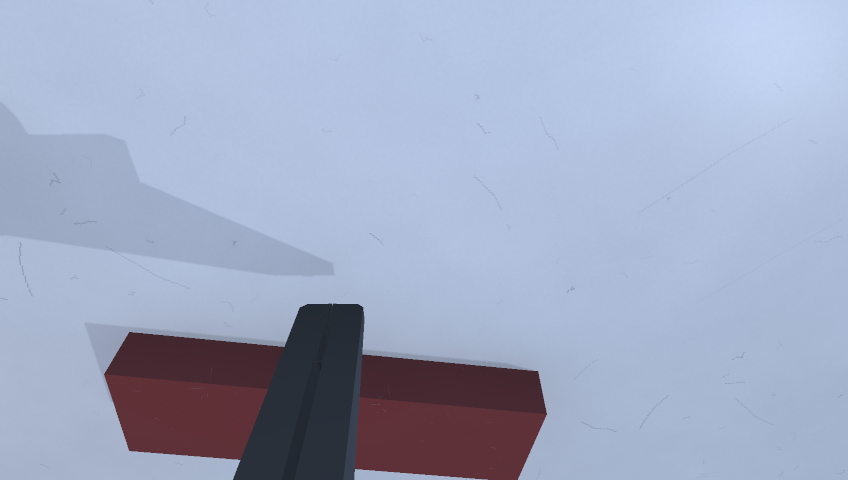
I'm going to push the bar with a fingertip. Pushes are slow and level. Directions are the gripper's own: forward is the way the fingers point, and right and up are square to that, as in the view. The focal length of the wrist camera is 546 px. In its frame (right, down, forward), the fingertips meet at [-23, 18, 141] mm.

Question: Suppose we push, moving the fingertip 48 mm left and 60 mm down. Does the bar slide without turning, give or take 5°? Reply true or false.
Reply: false
